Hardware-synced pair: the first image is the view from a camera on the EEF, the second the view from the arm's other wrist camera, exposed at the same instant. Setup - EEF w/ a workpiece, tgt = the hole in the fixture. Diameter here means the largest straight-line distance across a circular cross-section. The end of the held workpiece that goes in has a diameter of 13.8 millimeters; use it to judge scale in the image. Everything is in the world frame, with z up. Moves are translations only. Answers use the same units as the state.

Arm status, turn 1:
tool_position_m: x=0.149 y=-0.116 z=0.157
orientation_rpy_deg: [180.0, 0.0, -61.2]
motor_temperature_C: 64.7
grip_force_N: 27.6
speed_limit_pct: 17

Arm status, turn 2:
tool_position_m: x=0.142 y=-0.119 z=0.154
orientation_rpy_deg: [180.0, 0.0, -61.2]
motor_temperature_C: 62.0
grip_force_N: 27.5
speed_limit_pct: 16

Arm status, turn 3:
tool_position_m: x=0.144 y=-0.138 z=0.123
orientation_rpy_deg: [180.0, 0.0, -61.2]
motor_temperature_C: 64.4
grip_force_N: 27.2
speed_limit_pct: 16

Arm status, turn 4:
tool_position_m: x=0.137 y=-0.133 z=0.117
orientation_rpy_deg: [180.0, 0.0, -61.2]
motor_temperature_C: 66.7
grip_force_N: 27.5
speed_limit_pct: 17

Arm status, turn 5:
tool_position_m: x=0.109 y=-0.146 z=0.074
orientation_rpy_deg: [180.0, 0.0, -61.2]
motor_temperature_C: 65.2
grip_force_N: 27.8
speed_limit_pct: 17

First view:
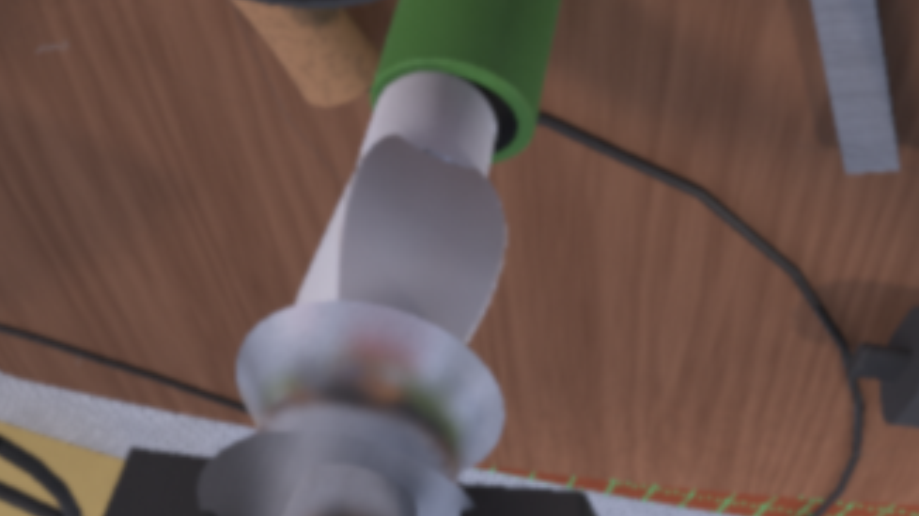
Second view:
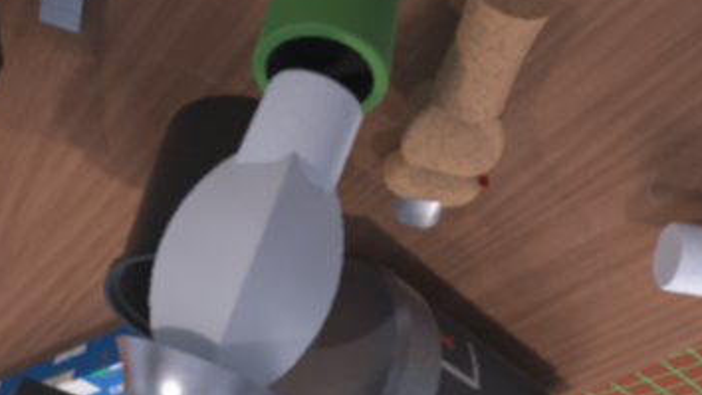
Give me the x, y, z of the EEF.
x=0.109 y=-0.146 z=0.074
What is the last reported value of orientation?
[180.0, 0.0, -61.2]
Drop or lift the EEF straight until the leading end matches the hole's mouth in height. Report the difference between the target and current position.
x=0.000 y=0.000 z=-0.002
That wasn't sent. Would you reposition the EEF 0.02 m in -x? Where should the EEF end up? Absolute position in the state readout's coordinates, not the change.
x=0.089 y=-0.146 z=0.074
